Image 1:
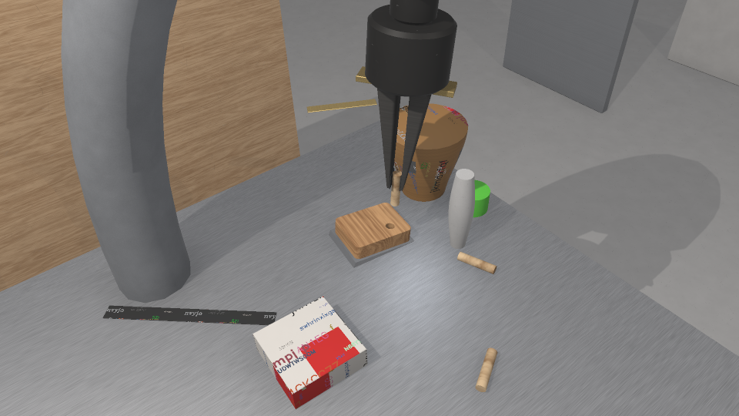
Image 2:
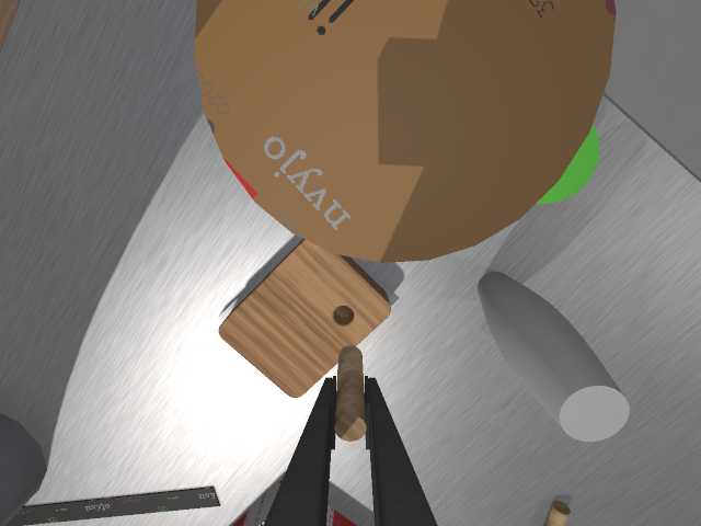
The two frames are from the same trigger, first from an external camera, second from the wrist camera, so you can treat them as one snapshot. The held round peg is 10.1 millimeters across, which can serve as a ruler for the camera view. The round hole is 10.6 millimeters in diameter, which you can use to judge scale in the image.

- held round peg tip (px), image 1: x=394, y=203
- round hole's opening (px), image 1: x=390, y=225
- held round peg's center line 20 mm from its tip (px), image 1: x=395, y=190
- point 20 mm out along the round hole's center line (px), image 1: x=391, y=212
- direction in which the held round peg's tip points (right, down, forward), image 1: [-0.04, 0.74, 0.68]
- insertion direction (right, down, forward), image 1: [-0.06, 0.78, 0.63]
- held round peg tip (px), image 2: x=350, y=356
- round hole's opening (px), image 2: x=343, y=315
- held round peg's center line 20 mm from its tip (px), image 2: x=350, y=384
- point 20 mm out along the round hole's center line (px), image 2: x=342, y=331
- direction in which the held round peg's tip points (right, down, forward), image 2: [0.00, -0.30, 0.95]
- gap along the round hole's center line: 37.1 mm
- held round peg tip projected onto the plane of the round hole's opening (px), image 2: x=350, y=322
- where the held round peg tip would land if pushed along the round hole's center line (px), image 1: x=392, y=228
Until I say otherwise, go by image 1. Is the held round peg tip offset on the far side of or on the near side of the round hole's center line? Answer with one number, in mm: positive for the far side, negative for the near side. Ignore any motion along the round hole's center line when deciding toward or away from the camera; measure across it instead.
-4.2
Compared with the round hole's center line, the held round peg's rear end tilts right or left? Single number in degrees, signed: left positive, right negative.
+0.5
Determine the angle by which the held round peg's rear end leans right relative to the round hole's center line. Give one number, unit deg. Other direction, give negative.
-0.5
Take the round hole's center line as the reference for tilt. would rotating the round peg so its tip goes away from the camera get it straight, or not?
no
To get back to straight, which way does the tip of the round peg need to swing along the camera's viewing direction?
Toward the camera
